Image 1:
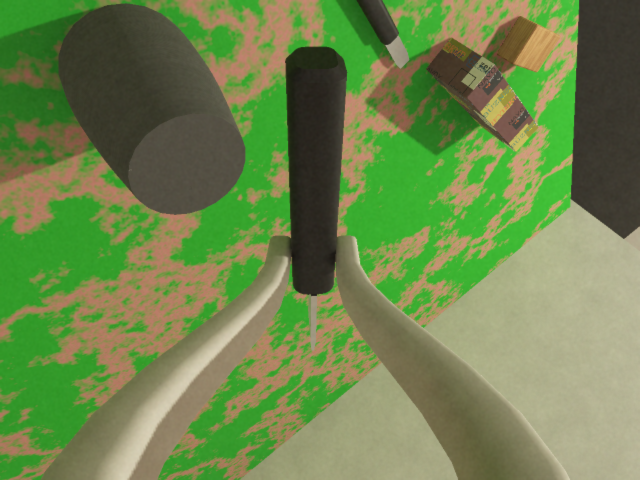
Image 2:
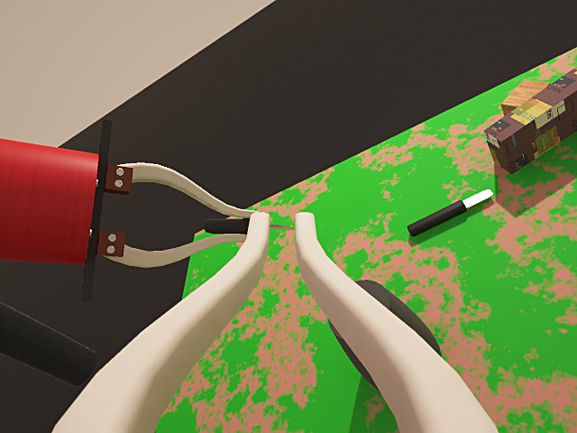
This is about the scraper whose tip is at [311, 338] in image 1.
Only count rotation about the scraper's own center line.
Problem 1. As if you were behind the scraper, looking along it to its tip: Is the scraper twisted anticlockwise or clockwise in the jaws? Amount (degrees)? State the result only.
5° anticlockwise
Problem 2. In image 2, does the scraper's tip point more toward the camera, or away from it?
toward
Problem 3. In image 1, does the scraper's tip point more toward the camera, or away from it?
away
